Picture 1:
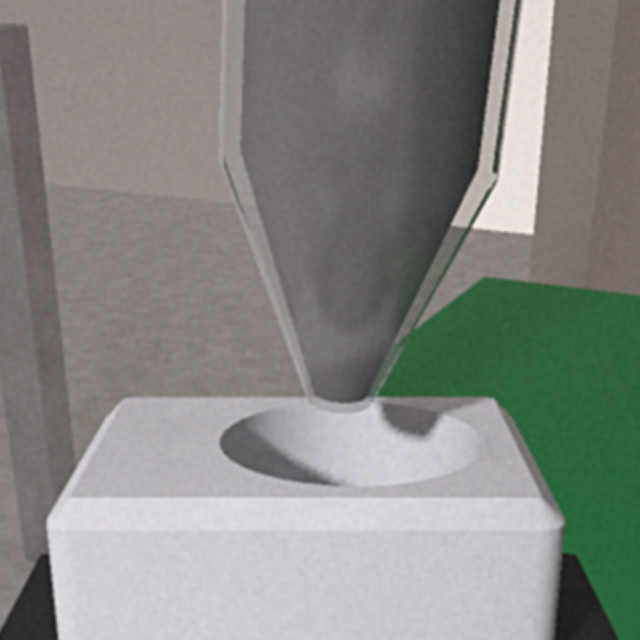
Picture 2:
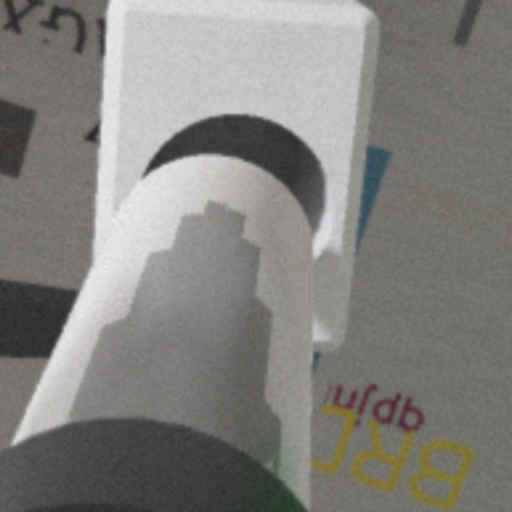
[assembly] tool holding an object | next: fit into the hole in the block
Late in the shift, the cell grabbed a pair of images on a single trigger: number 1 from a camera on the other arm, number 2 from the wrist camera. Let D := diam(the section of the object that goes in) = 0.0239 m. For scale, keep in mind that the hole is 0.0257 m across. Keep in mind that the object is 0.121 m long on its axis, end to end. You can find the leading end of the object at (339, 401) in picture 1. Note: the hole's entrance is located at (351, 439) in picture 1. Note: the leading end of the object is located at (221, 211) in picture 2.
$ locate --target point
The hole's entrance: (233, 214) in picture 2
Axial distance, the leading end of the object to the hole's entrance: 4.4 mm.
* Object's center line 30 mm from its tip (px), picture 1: (367, 59)
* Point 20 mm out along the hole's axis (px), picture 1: (353, 229)
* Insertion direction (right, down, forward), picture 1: [0.00, 0.92, 0.40]
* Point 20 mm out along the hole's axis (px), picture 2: (241, 248)
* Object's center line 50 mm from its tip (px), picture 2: (192, 339)
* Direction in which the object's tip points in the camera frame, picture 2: [0.10, -0.41, 0.91]
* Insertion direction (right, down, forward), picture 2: [0.01, -0.36, 0.93]
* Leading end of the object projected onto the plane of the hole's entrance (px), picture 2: (219, 204)
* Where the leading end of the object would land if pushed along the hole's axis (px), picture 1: (339, 445)

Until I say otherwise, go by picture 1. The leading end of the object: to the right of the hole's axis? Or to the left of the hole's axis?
Left

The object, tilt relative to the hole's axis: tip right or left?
Left

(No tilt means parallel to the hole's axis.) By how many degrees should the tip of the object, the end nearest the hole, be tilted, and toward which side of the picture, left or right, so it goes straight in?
4.0° to the right

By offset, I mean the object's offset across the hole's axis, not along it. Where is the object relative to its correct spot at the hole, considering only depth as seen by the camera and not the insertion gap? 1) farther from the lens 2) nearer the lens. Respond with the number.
2

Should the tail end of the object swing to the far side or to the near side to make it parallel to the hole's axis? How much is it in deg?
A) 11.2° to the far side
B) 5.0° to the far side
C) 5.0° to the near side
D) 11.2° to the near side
B

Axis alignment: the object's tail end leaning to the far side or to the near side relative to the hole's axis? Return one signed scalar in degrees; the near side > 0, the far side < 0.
5.0

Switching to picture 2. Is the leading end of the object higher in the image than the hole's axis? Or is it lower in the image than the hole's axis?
Higher

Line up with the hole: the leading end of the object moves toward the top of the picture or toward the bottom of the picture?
Down

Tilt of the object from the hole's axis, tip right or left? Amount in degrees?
Right, 5.3°

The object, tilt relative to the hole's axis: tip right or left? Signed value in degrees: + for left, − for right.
-5.3
